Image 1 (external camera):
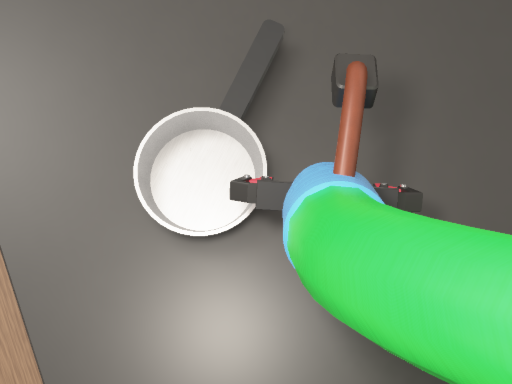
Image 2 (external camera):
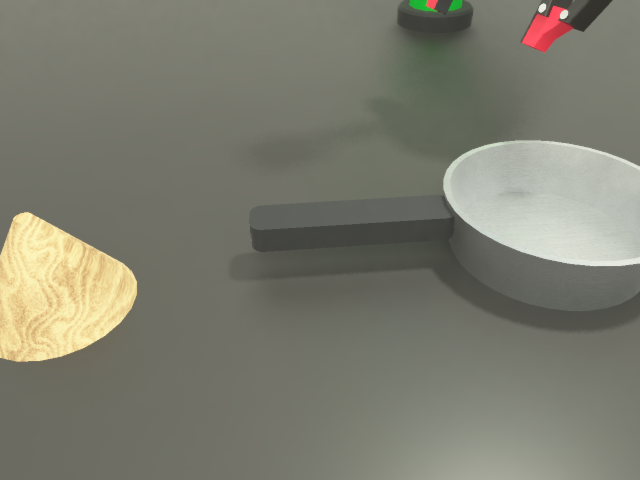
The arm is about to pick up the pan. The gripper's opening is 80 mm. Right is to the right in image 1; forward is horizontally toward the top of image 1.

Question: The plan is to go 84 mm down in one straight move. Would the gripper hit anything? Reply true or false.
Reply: true
